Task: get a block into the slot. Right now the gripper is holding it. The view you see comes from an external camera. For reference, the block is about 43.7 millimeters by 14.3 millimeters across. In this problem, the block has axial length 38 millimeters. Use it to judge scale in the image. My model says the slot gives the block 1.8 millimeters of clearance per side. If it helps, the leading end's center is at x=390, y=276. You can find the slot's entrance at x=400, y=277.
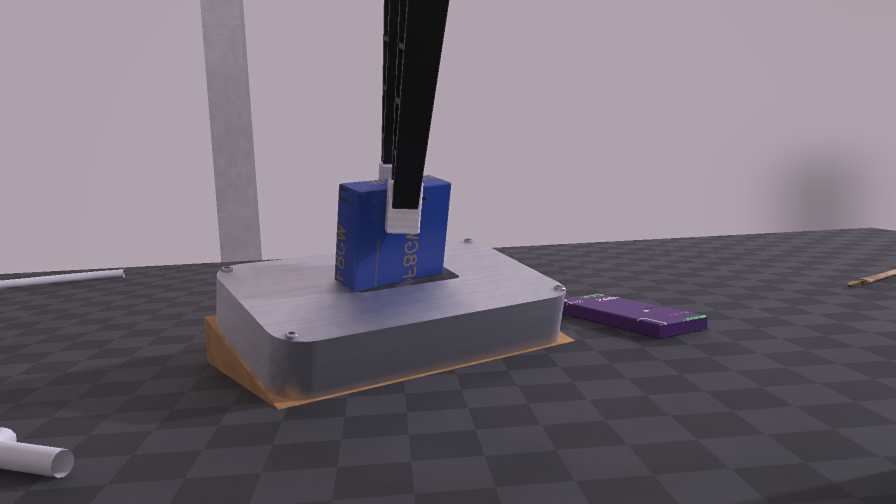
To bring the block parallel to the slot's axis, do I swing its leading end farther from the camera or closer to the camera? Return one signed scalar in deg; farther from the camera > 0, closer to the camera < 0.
0
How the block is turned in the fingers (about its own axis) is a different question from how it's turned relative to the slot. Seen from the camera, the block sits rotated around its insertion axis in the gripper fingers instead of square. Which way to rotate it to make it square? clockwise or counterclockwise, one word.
clockwise
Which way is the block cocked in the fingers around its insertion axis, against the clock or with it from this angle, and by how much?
Against the clock, 29°
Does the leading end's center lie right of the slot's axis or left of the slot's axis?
Left
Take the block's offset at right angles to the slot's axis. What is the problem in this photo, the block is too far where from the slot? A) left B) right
A
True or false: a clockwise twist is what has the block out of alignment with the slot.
False
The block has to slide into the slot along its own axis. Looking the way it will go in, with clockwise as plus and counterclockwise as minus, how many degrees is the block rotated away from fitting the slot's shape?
-7°
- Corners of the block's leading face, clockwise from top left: x=334, y=280, x=421, y=263, x=442, y=273, x=354, y=291
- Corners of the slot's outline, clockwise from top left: x=336, y=276, x=438, y=263, x=462, y=277, x=357, y=293
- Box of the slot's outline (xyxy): [336, 263, 462, 293]
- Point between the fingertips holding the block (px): x=396, y=220
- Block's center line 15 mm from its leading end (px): x=392, y=240
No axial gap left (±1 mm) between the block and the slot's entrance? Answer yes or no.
Yes
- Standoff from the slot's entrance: 0 mm
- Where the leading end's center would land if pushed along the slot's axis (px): x=390, y=277
